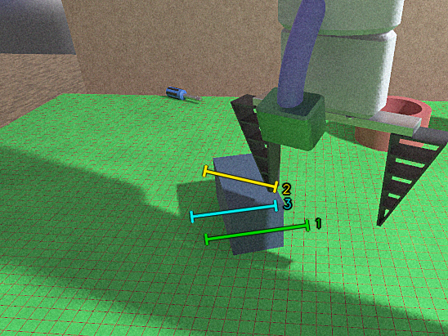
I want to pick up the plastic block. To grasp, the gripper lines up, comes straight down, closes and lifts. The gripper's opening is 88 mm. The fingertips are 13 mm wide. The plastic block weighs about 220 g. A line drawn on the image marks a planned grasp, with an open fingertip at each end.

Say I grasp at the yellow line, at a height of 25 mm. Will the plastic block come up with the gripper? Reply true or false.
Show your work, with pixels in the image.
Open fingertips: (205, 170) and (275, 186)
Way in: clear.
The fingers overlap it by 24 mm from their tips.
They meet a corner or a slope.
That's too steep for friction to hold.
Answer: false
